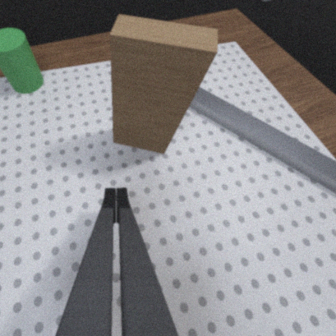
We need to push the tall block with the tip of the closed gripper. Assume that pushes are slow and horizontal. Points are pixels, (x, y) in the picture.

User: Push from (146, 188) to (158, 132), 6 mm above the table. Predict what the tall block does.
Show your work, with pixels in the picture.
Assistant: In the picture, it goes mostly up.
The center of mass is at (148, 104). Projected to the push's height, it's at (140, 137).
The push's line passes right of the center of mass.
Pushing up, right of the center of mass, turns it counterclockwise.
Answer: It slides, and turns counterclockwise by about 45° (seen from above).
